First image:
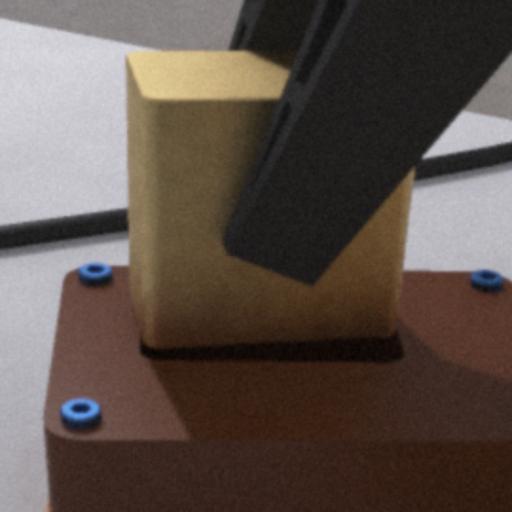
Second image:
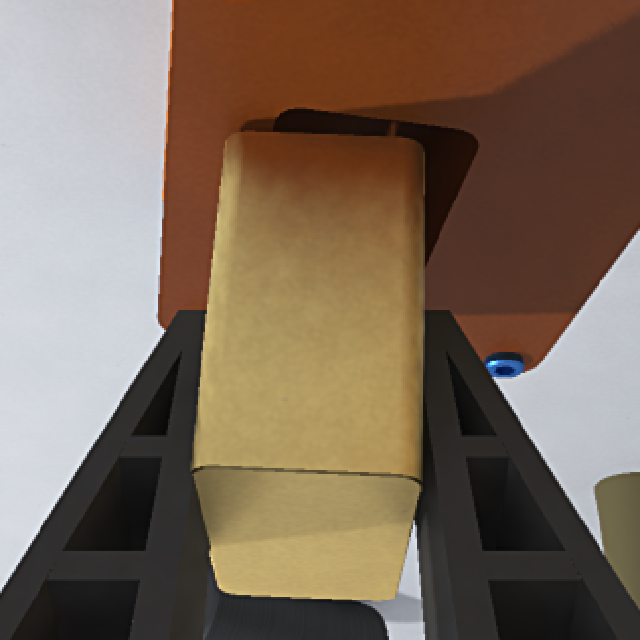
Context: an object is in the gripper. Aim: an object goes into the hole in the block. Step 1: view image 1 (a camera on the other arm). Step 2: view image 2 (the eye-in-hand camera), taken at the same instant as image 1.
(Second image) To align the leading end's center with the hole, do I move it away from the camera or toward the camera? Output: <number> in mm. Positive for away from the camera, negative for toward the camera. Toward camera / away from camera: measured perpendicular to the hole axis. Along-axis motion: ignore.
-0.9

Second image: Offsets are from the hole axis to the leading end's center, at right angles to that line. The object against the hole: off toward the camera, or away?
away

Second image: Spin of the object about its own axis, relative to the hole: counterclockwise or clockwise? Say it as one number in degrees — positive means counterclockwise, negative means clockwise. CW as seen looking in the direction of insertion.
8.5

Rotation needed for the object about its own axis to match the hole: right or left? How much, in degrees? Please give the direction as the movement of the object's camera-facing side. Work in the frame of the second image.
right, 8.5°
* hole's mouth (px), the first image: (270, 327)
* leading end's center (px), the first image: (261, 311)
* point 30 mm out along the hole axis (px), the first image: (277, 149)
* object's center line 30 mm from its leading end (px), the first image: (270, 132)
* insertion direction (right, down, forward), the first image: [-0.06, 0.80, 0.60]
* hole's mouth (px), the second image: (347, 228)
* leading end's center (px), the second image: (323, 241)
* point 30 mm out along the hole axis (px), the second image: (337, 454)
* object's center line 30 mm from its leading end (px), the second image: (310, 467)
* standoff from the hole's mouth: 1.5 mm
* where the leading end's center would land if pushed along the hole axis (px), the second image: (323, 231)
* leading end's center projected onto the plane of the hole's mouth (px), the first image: (261, 319)
